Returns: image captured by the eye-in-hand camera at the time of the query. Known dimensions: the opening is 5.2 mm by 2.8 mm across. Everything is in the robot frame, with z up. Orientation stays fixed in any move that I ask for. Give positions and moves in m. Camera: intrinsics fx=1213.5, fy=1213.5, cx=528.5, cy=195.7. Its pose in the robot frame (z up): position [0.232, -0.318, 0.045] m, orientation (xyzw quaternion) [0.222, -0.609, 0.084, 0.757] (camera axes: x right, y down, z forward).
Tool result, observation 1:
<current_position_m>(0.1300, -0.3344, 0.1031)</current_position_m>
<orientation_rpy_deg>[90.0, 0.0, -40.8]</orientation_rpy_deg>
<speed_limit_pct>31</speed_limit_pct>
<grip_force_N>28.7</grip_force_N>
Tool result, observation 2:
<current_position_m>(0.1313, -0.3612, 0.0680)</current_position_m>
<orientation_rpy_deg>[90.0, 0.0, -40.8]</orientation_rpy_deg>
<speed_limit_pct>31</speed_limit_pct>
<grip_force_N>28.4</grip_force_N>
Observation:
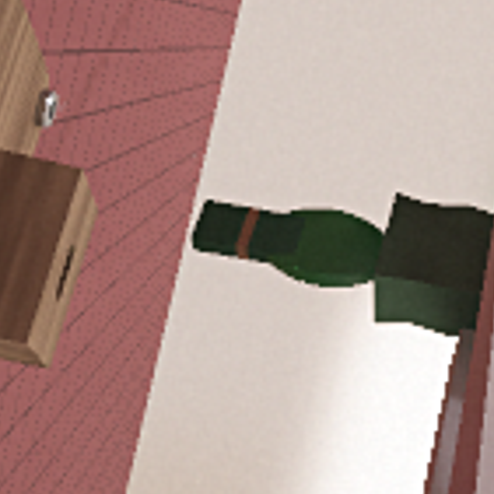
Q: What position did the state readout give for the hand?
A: (0.1313, -0.3612, 0.0680)

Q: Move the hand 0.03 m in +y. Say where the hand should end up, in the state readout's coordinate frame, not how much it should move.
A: (0.1313, -0.3312, 0.0680)

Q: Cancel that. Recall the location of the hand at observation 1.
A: (0.1300, -0.3344, 0.1031)
